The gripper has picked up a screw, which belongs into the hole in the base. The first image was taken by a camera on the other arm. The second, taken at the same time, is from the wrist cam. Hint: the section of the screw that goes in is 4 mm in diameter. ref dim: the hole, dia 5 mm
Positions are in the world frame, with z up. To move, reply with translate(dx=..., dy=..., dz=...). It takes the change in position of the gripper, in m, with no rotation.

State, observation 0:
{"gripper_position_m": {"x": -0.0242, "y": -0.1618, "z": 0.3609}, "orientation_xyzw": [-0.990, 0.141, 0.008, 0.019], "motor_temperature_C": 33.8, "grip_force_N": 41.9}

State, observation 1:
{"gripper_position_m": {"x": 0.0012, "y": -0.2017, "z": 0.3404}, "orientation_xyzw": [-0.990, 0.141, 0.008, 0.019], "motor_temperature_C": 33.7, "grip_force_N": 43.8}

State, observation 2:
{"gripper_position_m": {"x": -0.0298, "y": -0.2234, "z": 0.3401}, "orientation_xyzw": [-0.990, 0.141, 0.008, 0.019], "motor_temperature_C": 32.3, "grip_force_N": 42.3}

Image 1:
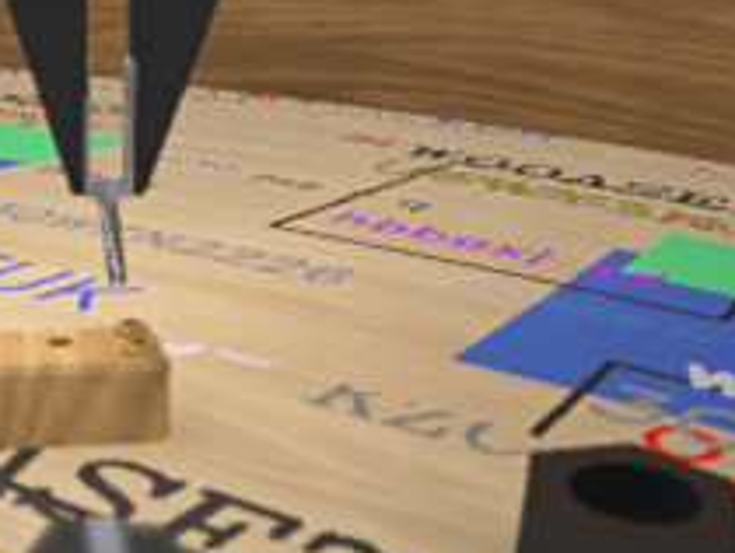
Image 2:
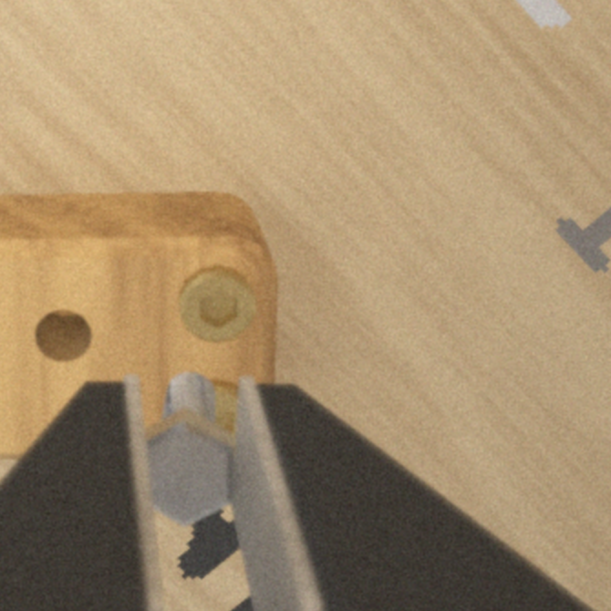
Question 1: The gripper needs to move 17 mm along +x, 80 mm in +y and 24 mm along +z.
translate(dx=0.0170, dy=0.0800, dz=0.0240)

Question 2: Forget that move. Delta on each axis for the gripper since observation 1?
{"x": -0.0310, "y": -0.0217, "z": -0.0003}
